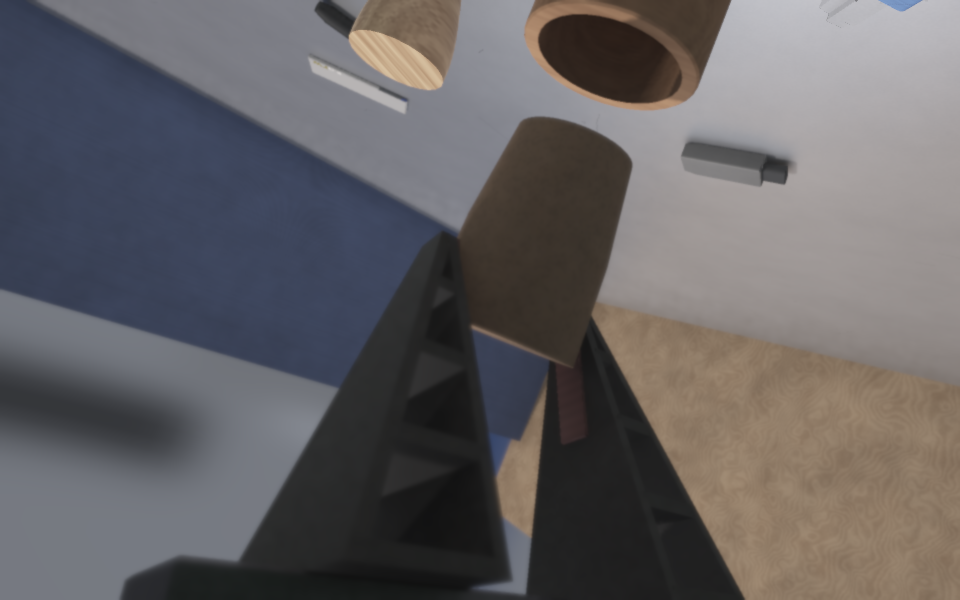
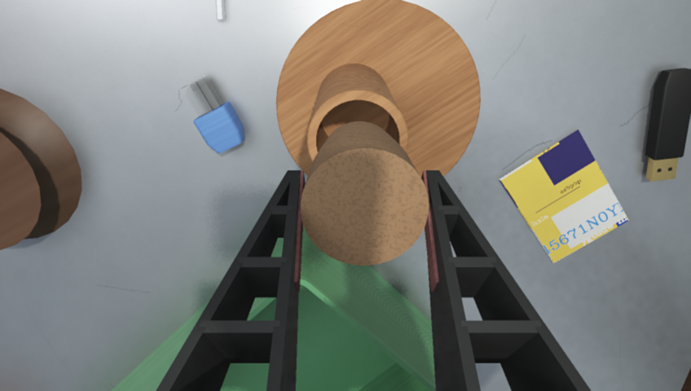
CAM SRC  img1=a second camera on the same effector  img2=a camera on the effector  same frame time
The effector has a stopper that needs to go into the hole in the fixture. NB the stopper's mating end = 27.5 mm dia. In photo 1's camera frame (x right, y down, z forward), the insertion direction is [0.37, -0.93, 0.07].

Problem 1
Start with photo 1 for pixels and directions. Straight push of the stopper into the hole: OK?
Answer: Yes. It's lined up and straight, so slide it straight in.
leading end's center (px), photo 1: x=574, y=148
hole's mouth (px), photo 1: x=607, y=63
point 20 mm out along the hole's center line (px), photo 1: x=569, y=159
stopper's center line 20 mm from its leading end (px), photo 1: x=534, y=246
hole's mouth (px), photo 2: x=357, y=141
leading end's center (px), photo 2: x=359, y=158
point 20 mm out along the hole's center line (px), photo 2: x=359, y=160
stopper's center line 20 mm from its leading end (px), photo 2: x=361, y=181
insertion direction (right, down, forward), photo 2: [0.00, -0.39, 0.92]
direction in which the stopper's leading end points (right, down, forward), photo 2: [0.00, -0.38, 0.92]
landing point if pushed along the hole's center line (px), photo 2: x=357, y=141
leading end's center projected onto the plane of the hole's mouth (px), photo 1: x=608, y=63
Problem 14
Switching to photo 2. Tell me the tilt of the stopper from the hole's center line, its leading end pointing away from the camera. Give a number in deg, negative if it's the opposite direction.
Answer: 0
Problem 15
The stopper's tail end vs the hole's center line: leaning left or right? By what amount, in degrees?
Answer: 0°
